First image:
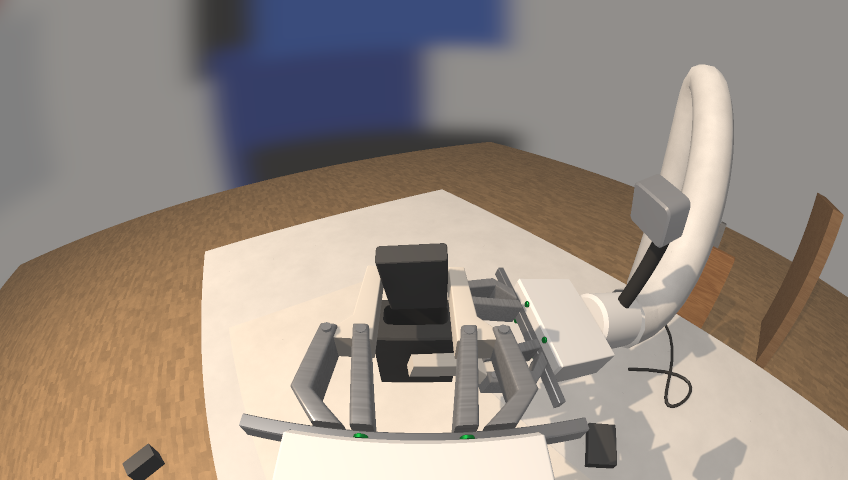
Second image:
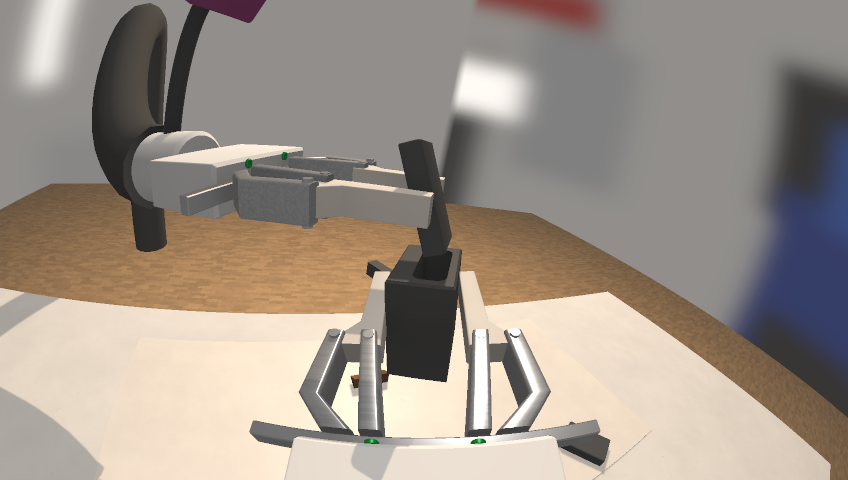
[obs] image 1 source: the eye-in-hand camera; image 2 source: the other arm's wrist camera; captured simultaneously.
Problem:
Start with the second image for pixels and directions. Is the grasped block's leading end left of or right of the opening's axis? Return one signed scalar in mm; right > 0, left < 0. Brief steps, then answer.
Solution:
Leading end at (439, 246), opening at (434, 263)
Gap along the axis ≈ 10.0 mm
Pushed straight in, it lands at (438, 264)
Its miss has a component of 3.9 px right
Scale that way ≈ 1.98 px/mm
Offset = 3.9 / 1.98 = 2.0 mm
=> +2.0
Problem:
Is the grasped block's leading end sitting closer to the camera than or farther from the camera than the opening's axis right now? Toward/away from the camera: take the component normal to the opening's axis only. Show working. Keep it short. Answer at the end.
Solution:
The second image: leading end at (439, 246), opening at (434, 263)
The first image: leading end at (418, 301), opening at (415, 314)
Let g be the gap along the axis, d the offset away from the second image's camera, and s the offset to the right in the second image
s ≈ 2.0 mm
In the second image it looks 8.4 mm out along the axis: 0.92 g + 0.39 d = 8.4
In the first image it looks 1.9 mm across the axis (right is positive): -1.0 d - 0.09 s = 1.9
Solving: g = 10.0 mm, d = -2.1 mm
=> closer
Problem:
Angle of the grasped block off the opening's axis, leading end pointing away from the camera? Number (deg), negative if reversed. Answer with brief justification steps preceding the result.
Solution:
If it were straight, the grasped block would be seen about 70° from end-on
It's seen about 76° from end-on
Its rear end leans 76 - 70 = 6° farther from the camera, so its leading end points closer to the camera
=> -6
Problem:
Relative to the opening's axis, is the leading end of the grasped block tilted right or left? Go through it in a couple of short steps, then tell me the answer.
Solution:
Leading end at (439, 246)
50 mm back along its center line: (417, 144)
If it were straight, that would be at (444, 142)
The difference has a component of 27.4 px left
At about 2.17 px/mm, that's 27.4 / 2.17 = 12.6 mm
Its rear end leans asin(12.6 / 50) = 15° that way, so its leading end points right
=> right
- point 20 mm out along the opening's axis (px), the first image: (415, 292)
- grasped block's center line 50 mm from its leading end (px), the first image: (411, 254)
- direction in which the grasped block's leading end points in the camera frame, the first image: [0.06, 0.60, 0.80]
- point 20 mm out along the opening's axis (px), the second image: (436, 225)
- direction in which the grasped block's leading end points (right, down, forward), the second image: [0.21, 0.95, 0.21]
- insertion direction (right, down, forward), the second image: [-0.04, 0.95, 0.32]
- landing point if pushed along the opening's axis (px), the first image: (418, 311)
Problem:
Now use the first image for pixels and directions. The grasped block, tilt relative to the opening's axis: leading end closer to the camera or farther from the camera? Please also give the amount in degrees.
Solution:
farther, 15°
